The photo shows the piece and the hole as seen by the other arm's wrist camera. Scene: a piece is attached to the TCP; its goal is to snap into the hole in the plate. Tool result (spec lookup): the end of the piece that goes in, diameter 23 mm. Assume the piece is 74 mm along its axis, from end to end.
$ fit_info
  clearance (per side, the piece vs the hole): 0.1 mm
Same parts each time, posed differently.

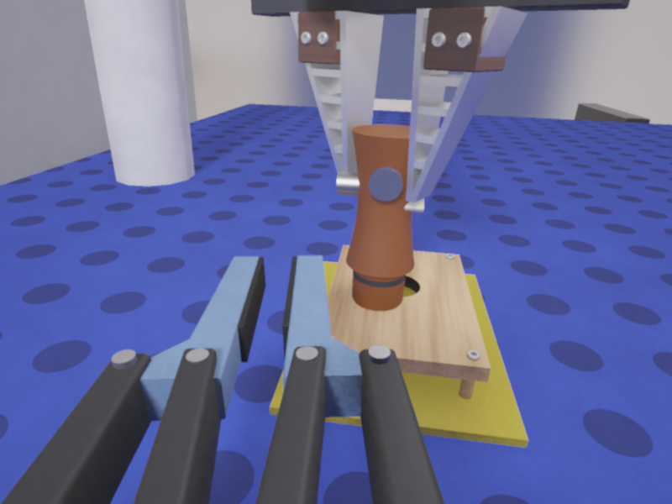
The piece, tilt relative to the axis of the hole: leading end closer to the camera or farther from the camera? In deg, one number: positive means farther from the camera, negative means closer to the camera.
0.0
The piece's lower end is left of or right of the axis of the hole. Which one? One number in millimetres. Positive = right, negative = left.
-8
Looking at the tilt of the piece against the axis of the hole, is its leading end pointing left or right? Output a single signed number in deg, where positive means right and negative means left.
0.0
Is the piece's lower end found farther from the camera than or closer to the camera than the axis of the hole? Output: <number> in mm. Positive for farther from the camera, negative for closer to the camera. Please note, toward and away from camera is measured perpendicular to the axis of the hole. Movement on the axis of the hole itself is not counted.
-16
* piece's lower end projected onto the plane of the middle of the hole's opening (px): [376, 300]
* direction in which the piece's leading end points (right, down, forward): [-0.03, 0.90, 0.42]

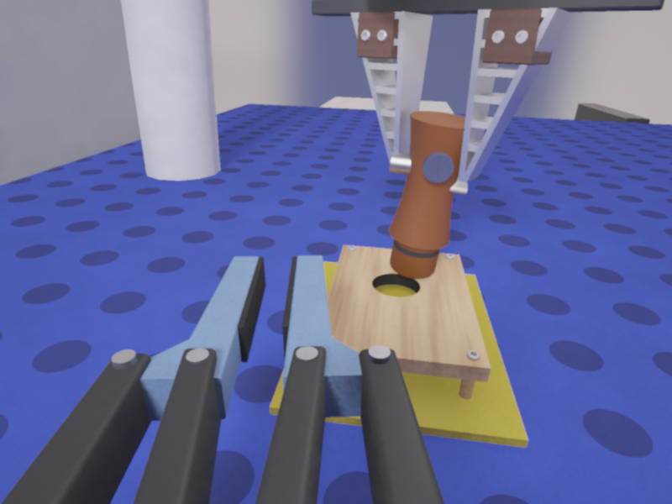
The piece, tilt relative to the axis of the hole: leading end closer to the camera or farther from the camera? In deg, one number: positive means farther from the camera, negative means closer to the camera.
+3.5
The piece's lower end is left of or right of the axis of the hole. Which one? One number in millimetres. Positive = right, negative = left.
+7
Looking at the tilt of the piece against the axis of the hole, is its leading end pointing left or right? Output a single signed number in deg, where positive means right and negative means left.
-5.1
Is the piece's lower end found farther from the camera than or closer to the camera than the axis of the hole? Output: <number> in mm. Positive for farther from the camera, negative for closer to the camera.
+14
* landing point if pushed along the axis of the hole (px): [411, 273]
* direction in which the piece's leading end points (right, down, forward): [-0.10, 0.87, 0.49]

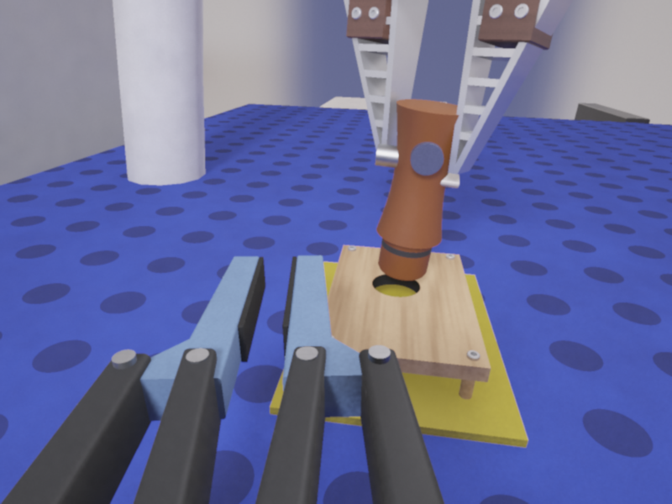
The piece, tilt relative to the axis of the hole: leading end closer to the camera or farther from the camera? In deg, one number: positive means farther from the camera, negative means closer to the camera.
+2.8
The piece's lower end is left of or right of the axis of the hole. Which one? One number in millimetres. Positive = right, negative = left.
+2
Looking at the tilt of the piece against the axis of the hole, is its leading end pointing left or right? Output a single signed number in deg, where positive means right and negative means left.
-4.4
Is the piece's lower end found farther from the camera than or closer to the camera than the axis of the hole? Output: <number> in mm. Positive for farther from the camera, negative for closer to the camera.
-1
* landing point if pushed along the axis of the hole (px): [400, 285]
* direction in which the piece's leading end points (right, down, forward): [-0.10, 0.87, 0.48]

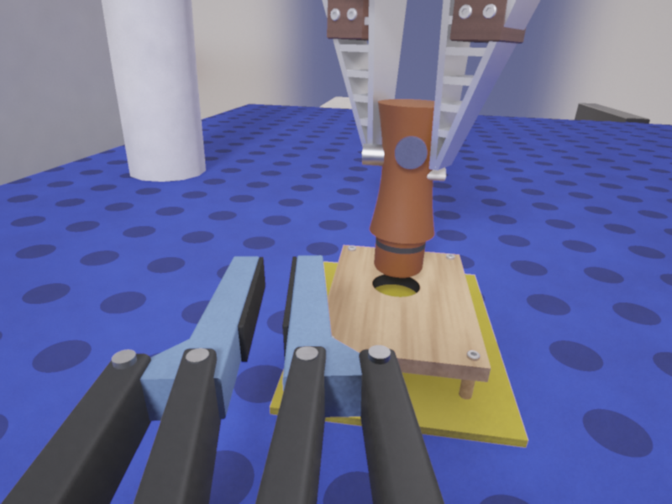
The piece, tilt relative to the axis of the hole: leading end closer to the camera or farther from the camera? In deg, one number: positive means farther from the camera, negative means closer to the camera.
0.0
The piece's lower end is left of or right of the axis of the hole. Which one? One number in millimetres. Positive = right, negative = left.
0
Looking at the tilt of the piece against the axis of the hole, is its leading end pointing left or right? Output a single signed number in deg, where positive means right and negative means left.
0.0
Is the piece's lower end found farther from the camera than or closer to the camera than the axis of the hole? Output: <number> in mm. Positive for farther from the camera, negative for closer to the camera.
0
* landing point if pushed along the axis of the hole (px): [396, 284]
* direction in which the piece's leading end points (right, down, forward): [-0.03, 0.91, 0.42]
